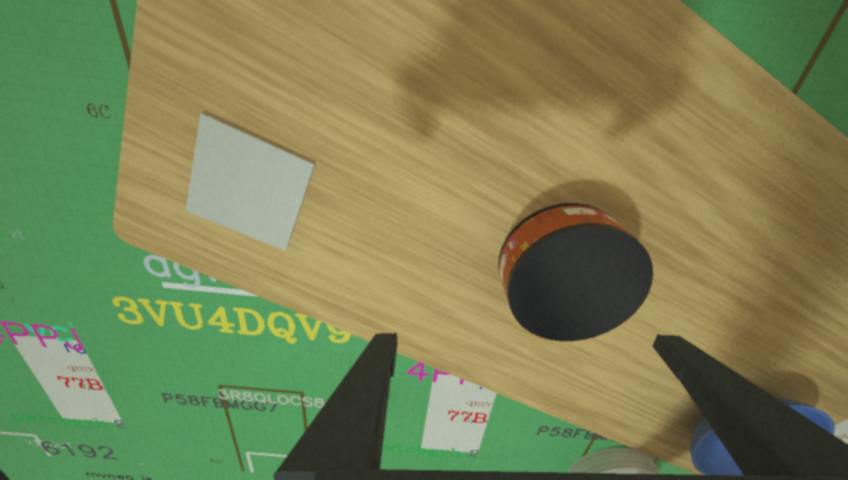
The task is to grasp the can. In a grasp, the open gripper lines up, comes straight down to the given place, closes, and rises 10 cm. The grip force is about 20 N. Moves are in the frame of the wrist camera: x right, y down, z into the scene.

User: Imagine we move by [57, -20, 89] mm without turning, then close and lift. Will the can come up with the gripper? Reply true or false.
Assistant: true
